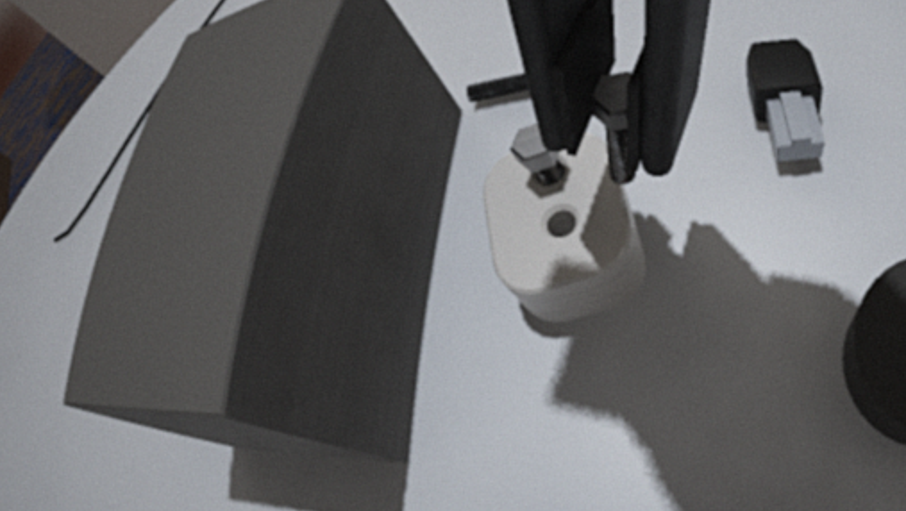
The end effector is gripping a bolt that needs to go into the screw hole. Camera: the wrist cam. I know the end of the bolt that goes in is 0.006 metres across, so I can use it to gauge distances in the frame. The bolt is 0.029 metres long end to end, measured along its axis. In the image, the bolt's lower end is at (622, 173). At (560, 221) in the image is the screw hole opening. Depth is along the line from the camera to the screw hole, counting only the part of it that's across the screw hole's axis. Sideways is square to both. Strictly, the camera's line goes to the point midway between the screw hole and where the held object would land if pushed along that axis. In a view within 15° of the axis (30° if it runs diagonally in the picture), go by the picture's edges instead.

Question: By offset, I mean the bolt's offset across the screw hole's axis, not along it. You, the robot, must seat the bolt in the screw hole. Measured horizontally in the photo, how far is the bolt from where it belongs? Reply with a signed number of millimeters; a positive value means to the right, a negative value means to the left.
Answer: +16.6 mm

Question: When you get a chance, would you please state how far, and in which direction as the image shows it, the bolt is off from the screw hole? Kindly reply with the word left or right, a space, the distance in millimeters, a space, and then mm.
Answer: right 16.6 mm

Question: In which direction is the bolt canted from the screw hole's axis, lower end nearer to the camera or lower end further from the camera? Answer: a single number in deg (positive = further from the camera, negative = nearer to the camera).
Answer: 7

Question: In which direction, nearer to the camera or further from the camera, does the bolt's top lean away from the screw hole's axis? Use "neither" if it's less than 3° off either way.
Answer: Nearer

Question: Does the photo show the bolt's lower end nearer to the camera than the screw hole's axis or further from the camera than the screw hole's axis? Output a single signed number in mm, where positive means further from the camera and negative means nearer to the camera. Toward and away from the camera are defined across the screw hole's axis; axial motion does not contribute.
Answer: 1.6

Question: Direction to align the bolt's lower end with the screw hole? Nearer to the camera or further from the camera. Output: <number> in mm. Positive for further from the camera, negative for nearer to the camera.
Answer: -1.6

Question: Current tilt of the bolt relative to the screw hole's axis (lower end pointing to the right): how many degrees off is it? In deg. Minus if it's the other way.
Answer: -8

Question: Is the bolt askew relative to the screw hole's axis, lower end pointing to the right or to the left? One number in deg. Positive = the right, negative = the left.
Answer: -8

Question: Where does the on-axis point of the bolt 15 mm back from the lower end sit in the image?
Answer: (621, 135)

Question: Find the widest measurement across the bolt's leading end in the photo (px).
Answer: 27

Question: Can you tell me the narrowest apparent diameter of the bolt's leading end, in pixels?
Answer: 23

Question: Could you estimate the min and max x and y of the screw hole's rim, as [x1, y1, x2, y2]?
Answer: [545, 207, 575, 235]

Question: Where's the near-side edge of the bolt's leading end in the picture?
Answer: (627, 184)

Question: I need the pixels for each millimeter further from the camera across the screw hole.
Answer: 3.8

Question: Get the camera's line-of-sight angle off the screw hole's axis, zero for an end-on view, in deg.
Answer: 33

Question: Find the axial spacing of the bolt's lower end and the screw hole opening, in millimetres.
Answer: 4.0

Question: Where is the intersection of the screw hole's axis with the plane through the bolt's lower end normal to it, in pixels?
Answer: (554, 213)

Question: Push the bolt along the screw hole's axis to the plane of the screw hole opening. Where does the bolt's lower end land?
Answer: (626, 183)
